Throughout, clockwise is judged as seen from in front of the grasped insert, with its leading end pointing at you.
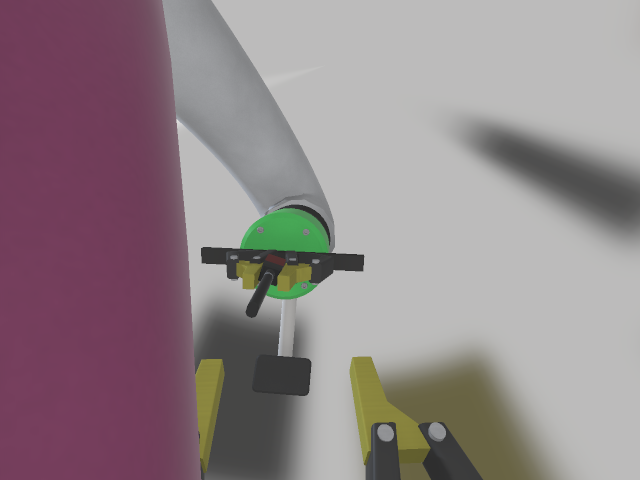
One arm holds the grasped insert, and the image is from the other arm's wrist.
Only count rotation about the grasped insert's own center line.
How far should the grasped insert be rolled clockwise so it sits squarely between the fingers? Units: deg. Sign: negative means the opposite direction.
-16.9

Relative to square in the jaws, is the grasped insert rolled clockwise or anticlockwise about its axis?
Clockwise

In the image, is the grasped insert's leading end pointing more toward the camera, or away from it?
Toward
